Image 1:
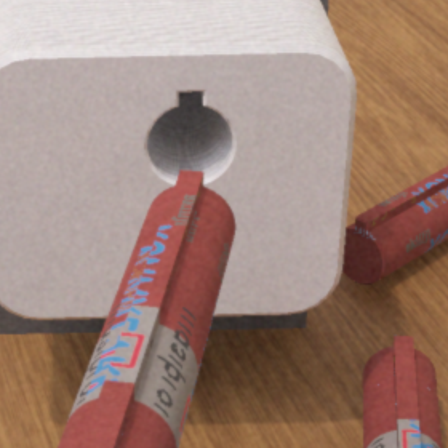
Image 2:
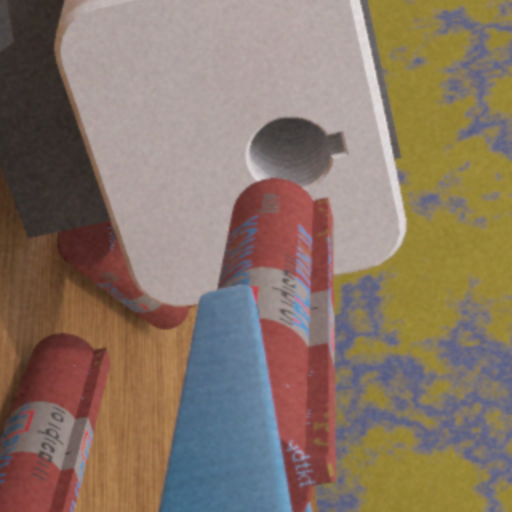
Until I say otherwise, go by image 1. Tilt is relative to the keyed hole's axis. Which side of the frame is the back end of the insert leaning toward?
Left
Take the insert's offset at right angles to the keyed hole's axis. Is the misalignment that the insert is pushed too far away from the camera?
Yes
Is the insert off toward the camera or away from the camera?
away from the camera
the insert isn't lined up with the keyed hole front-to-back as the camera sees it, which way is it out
back, away from the camera
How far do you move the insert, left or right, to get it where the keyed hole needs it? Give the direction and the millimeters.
1.9 mm right
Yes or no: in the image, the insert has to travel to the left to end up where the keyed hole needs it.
No
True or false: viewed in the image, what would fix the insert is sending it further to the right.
True
